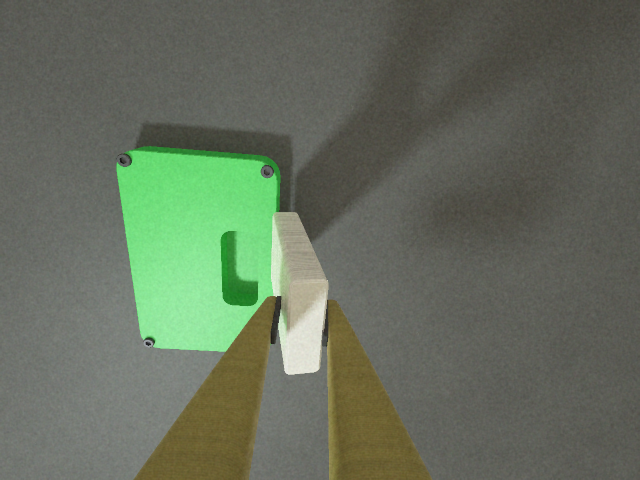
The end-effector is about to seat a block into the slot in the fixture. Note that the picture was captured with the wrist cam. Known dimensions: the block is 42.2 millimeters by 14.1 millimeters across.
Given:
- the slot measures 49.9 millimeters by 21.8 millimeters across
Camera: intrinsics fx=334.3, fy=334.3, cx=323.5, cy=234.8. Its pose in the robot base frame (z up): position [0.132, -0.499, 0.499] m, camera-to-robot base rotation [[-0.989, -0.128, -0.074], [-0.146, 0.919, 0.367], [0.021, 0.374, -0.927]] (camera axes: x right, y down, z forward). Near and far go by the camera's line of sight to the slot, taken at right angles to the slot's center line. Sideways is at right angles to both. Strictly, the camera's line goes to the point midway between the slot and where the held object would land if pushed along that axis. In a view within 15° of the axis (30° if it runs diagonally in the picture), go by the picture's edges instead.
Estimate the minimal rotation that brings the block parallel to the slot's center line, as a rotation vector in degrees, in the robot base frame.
[-1, 11, 0]
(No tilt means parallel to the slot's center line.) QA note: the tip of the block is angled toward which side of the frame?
Left
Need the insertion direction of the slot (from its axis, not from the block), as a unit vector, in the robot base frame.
[0.00, 0.00, -1.00]
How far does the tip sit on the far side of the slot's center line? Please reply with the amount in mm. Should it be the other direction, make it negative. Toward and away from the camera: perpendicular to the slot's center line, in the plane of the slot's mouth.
-25
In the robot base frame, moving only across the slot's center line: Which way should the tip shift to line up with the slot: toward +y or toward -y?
+y
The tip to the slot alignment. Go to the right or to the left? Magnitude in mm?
left, 20 mm
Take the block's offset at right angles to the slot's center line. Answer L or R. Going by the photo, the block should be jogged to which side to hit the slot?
L
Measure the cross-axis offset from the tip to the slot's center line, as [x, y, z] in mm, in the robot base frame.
[24.6, 20.7, 0.0]
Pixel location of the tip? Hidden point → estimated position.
(284, 246)
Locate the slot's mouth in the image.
(240, 270)
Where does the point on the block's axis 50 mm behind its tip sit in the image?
(296, 294)
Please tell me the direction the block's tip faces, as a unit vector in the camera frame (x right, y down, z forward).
[-0.21, -0.38, 0.90]
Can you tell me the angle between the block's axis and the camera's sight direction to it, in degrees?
25 degrees
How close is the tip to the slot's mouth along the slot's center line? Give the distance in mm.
4 mm
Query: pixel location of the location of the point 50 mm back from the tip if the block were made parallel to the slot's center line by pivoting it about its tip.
(273, 293)
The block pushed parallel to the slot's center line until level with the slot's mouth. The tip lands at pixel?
(284, 244)
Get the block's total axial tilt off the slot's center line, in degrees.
11 degrees
